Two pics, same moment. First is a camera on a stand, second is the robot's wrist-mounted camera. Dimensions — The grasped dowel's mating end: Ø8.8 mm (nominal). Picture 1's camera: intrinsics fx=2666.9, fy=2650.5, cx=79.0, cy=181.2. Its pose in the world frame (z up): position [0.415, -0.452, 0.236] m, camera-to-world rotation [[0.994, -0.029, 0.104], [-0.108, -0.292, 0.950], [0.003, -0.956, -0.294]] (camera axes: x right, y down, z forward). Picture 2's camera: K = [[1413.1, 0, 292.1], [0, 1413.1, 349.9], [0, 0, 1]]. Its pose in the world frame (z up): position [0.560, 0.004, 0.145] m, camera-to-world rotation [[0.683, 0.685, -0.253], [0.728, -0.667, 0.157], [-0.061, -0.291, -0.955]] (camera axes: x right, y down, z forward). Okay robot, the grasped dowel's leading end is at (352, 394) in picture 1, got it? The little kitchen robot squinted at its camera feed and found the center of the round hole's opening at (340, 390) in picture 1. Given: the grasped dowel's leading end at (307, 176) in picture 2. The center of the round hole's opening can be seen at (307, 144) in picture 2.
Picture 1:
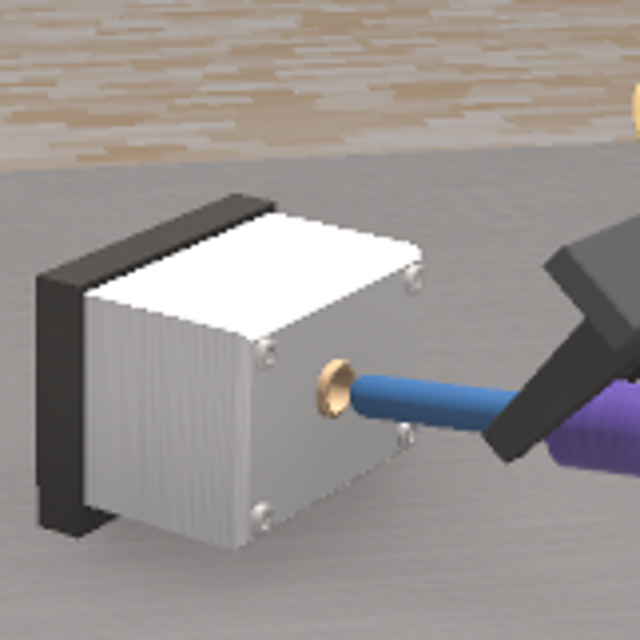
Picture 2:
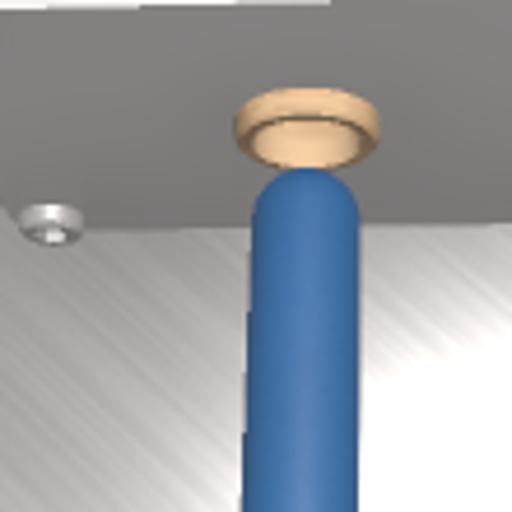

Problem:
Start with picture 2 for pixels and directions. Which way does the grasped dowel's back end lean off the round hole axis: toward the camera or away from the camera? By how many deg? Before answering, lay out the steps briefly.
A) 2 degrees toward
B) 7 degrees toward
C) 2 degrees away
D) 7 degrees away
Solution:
Tip at (307, 176)
20 mm back along its center line: (302, 405)
If it were straight, that would be at (305, 416)
The difference has a component of 8.3 px toward the camera
At about 3.3 px/mm, that's 8.3 / 3.3 = 2.5 mm
Its back end leans asin(2.5 / 20) = 7° that way, so its tip points away from the camera
Answer: B
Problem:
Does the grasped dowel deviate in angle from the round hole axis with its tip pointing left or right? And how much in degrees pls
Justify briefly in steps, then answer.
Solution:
Tip at (307, 176)
20 mm back along its center line: (302, 405)
If it were straight, that would be at (305, 416)
The difference has a component of 3.1 px left
At about 13.15 px/mm, that's 3.1 / 13.15 = 0.2 mm
Its back end leans asin(0.2 / 20) = 1° that way, so its tip points right
Answer: 1 degree right
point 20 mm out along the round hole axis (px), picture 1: (428, 413)
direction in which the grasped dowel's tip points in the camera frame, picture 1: [-0.78, -0.06, 0.62]
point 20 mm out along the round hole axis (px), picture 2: (306, 381)
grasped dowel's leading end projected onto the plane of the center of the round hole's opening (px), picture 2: (307, 145)
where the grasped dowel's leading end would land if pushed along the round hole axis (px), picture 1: (340, 390)
